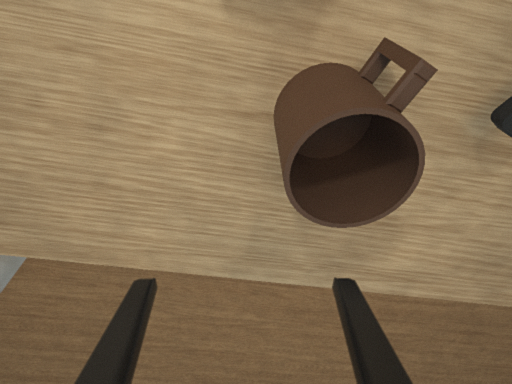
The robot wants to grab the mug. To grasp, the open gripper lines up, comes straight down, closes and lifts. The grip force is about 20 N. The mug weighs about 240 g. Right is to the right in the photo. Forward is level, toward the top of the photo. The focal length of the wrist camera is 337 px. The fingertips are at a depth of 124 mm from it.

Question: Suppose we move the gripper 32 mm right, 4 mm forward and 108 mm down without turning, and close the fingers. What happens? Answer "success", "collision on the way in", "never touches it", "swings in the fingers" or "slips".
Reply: success

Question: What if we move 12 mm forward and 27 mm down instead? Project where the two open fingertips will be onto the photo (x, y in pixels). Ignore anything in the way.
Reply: (166, 211) and (323, 211)

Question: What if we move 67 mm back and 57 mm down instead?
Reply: (195, 282) and (300, 282)

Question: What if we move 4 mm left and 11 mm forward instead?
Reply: (140, 262) and (326, 262)

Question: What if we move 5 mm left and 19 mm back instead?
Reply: (151, 314) and (314, 313)
